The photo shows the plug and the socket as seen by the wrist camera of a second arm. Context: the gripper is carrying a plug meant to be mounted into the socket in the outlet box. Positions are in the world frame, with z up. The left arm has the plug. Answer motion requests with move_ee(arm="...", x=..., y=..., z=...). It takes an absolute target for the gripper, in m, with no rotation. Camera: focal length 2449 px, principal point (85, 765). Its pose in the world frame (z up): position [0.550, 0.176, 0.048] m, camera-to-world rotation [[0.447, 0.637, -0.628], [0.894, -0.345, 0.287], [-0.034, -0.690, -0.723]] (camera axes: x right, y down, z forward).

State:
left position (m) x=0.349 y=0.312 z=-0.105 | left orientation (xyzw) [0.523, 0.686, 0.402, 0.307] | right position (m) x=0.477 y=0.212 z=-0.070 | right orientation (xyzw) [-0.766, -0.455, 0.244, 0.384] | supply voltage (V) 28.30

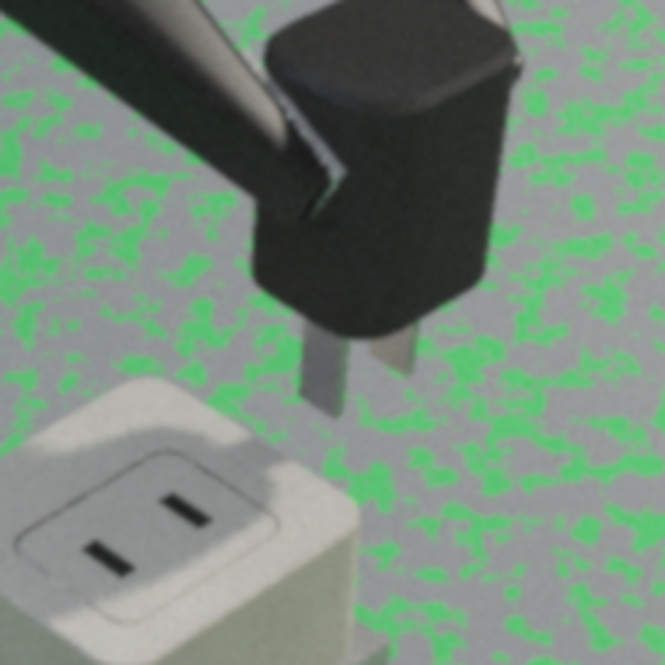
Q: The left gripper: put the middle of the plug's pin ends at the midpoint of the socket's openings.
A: move_ee(arm="left", x=0.354, y=0.280, z=-0.112)
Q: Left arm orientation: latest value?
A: [0.523, 0.686, 0.402, 0.307]
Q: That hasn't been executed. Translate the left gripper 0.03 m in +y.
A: move_ee(arm="left", x=0.349, y=0.342, z=-0.105)
